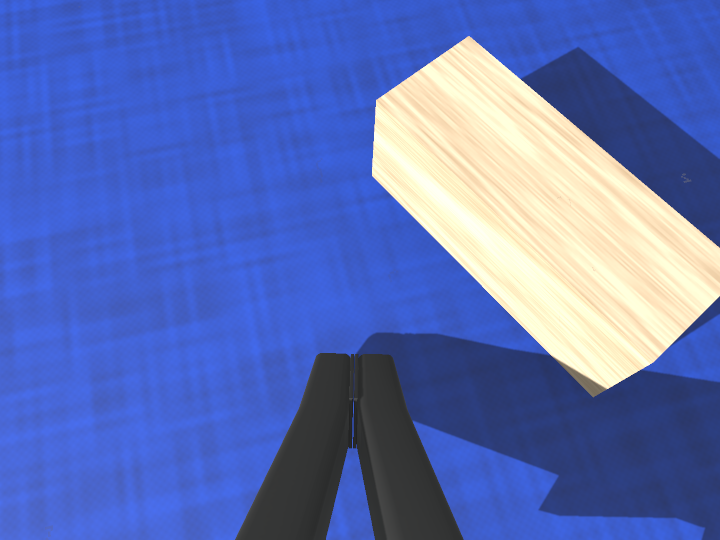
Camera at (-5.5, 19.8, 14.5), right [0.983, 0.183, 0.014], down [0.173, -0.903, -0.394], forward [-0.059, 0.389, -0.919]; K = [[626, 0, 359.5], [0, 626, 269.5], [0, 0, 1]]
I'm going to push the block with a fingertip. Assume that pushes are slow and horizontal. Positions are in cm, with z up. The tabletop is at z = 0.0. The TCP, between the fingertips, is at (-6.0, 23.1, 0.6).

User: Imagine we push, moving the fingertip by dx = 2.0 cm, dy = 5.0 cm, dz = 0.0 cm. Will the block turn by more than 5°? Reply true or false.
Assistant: true
